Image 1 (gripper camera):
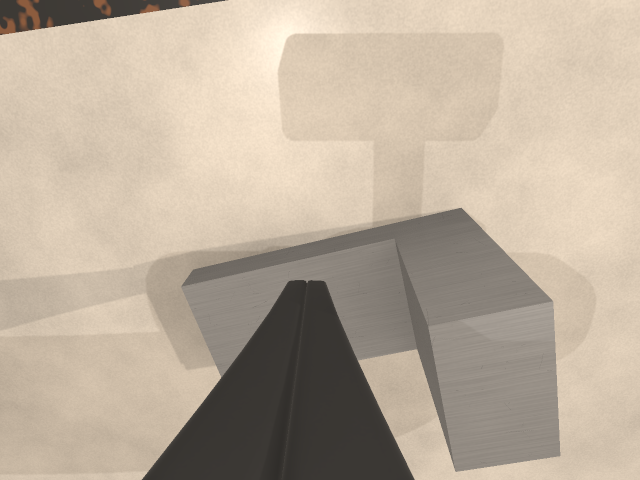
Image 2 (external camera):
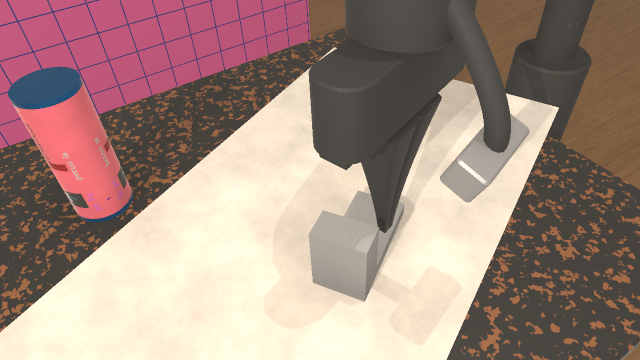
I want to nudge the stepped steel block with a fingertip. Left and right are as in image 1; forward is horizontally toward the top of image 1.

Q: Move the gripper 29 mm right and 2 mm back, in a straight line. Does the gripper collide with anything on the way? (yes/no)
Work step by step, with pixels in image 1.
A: Path of the gripper's tip: (307, 288) to (402, 296)
Height above the table: 27 mm to 27 mm
After 19 mm, a finger hits the stepped steel block at (436, 358).
Answer: yes
